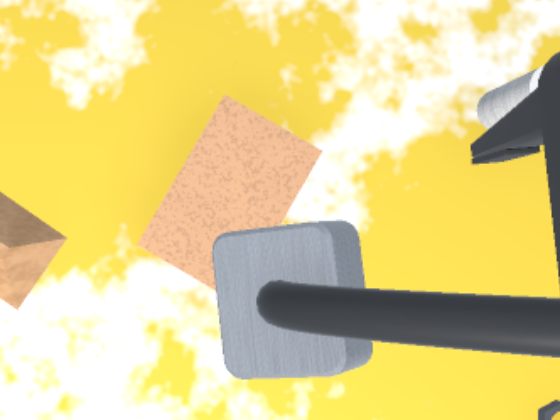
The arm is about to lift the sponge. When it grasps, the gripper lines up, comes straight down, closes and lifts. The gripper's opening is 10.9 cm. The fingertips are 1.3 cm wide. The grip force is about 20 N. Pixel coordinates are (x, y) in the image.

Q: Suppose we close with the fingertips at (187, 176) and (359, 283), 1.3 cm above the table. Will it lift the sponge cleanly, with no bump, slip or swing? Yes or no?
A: No
